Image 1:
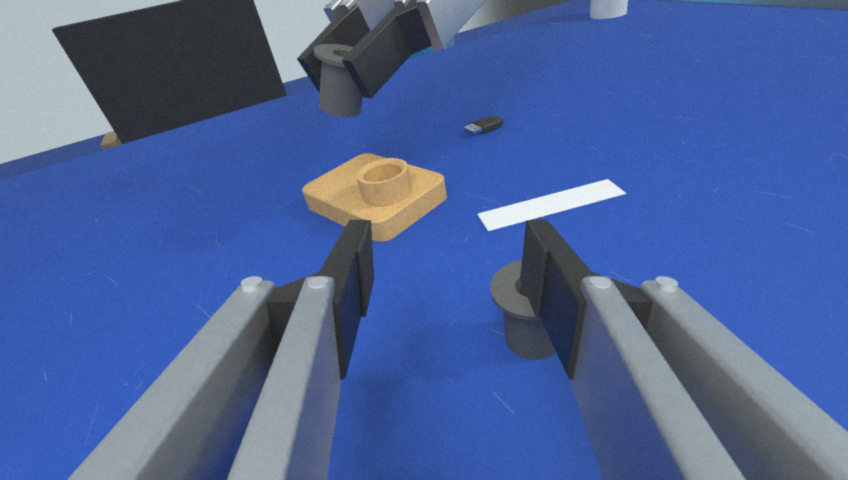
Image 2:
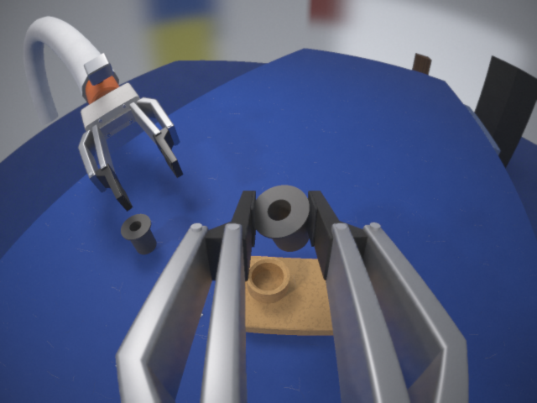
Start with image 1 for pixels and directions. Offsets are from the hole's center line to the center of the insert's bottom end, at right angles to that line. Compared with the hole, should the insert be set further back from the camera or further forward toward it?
Further forward
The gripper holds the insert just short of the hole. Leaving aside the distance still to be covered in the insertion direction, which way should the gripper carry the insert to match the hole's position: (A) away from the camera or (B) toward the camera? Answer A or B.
B
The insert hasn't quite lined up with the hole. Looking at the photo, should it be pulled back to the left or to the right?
It should be pulled back to the right.
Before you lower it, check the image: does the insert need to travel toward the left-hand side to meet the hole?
No
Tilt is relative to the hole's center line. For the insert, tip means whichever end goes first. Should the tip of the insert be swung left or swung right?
It should be swung right.
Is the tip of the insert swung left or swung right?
It's swung left.
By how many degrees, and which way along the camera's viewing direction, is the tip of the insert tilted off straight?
6° away from the camera
